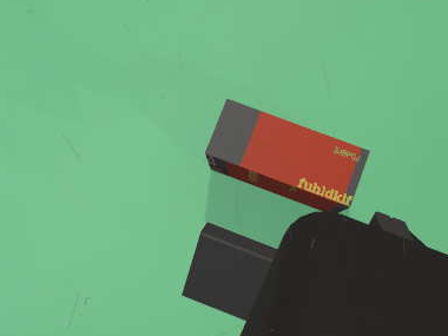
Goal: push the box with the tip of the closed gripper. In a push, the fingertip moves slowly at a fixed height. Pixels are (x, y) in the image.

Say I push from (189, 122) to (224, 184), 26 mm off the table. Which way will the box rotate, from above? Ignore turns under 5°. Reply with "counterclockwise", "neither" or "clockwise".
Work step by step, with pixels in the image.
In the image, it goes mostly down.
The center of mass is at (283, 161). Projected to the push's height, it's at (286, 155).
The push's line passes left of the center of mass.
Pushing down, left of the center of mass, turns it counterclockwise.
Answer: counterclockwise
